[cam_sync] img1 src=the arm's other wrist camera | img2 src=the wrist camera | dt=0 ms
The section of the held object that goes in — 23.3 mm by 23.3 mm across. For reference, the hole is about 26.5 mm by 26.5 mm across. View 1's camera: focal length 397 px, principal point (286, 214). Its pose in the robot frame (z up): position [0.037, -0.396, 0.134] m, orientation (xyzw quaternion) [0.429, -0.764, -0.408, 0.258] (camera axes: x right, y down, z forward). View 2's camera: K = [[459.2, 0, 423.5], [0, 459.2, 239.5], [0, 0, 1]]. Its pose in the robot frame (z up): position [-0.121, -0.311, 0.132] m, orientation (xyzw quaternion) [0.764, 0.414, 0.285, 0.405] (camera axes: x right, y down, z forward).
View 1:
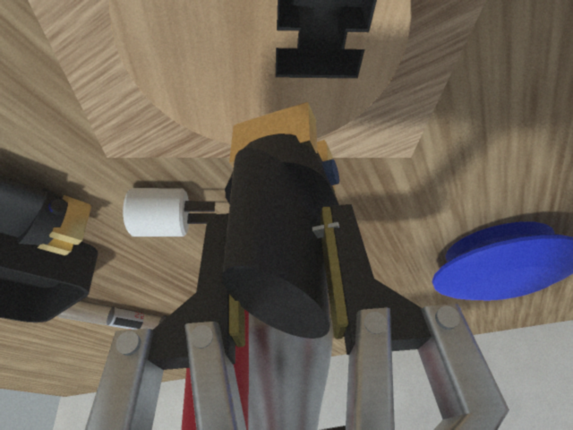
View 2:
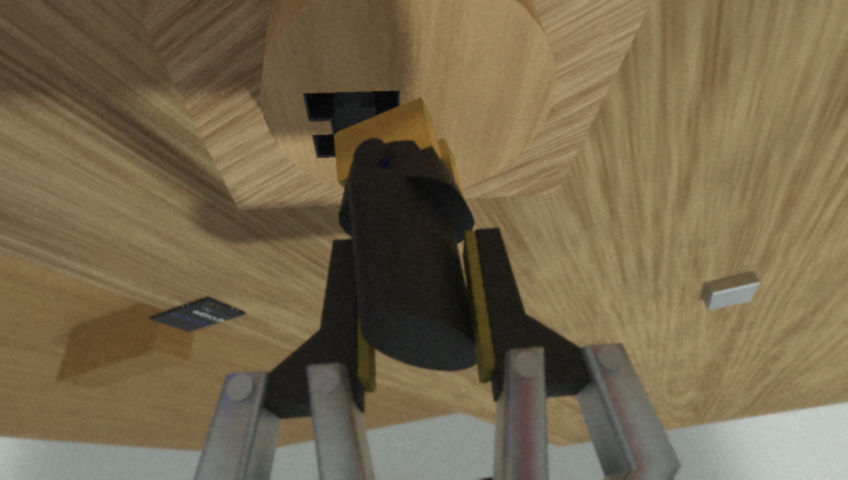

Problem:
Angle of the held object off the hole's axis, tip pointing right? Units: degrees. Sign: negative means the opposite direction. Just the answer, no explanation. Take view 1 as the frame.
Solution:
+3
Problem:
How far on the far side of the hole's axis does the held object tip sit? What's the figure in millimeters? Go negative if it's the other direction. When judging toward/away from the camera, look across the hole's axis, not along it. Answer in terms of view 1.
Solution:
+15.6
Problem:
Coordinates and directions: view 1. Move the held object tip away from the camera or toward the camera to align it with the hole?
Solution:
Toward
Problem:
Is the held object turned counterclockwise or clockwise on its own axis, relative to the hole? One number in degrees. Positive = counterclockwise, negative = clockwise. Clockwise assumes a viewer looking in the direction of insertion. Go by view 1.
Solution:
+25
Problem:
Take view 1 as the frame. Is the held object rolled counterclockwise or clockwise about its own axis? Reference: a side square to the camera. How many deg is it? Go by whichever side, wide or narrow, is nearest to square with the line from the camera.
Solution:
Counterclockwise, 23°
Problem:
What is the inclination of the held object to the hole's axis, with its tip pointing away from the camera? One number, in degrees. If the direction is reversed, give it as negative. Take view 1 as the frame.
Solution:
+2
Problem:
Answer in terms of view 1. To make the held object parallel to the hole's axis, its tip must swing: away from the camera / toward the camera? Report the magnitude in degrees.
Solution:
Toward, 2°
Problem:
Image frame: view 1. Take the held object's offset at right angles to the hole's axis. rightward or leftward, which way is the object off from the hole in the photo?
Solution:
leftward
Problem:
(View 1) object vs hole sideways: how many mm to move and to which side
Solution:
14.2 mm, right
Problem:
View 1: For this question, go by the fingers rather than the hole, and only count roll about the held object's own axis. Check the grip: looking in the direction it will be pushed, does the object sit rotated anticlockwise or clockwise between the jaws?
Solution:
It sits rotated anticlockwise between the jaws.
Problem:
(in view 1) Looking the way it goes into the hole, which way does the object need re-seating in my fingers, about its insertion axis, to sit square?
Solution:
Clockwise
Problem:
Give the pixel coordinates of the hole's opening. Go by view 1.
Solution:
(322, 40)
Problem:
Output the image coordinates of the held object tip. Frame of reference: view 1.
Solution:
(285, 138)
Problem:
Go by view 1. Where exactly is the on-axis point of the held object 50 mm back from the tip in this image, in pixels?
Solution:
(283, 291)
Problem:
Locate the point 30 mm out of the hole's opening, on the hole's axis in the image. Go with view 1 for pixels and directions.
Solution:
(332, 109)
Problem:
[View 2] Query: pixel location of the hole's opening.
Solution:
(355, 126)
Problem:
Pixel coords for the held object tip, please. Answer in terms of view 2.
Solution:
(396, 142)
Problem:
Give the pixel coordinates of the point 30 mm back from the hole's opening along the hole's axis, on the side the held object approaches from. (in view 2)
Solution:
(357, 204)
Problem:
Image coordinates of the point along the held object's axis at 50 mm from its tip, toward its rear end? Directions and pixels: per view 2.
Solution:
(426, 327)
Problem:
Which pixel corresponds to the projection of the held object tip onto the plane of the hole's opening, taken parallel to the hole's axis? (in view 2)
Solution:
(391, 80)
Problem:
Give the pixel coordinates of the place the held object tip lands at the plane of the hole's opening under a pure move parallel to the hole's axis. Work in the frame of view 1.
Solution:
(282, 86)
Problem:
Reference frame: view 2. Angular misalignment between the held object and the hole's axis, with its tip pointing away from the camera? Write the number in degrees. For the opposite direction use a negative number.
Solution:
-1
